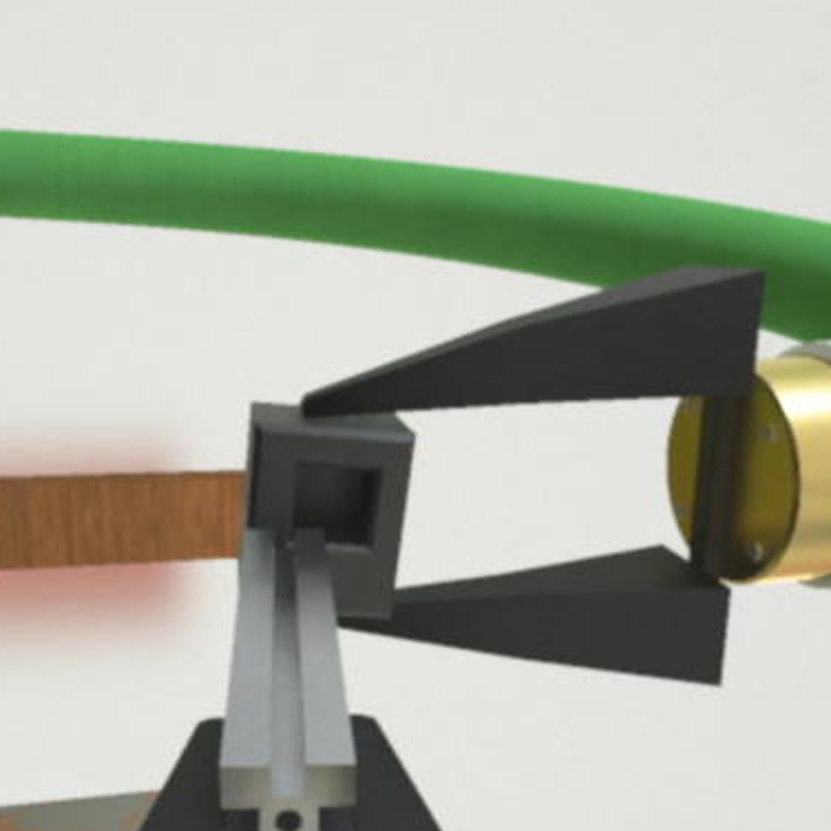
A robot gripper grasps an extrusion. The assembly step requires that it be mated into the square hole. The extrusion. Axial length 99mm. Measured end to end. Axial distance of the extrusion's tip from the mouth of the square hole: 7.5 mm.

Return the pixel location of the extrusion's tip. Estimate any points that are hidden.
(284, 565)
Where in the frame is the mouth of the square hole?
(333, 508)
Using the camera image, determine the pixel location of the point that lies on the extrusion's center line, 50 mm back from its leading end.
(286, 660)
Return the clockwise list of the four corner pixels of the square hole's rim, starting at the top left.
(297, 467), (377, 472), (367, 548), (290, 543)
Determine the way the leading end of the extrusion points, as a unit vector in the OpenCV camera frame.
[-0.03, -0.34, 0.94]
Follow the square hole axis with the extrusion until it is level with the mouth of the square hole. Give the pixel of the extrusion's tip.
(282, 555)
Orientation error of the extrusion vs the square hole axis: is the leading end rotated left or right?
Right
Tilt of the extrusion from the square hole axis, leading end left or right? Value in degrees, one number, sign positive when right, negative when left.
+4
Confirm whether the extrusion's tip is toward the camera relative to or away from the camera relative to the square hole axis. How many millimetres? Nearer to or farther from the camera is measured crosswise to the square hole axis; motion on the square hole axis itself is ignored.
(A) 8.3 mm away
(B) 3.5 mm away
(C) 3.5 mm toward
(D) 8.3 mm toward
A
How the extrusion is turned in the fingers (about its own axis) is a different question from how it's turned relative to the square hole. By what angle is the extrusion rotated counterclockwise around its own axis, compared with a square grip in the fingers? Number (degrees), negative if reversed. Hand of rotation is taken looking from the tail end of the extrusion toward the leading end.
0
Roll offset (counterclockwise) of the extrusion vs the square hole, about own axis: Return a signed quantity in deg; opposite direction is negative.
+6
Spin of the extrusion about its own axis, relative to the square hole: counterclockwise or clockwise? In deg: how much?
Counterclockwise, 6°
